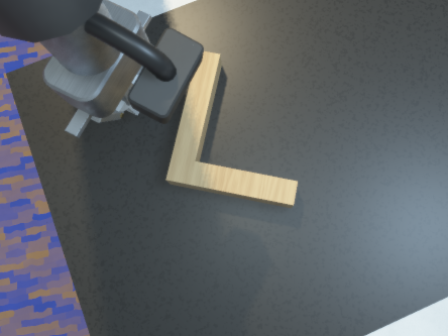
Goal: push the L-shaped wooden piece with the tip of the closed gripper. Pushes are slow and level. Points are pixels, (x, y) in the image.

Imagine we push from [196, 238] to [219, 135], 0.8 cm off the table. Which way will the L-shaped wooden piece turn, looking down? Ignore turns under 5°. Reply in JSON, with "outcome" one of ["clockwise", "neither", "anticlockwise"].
{"outcome": "neither"}
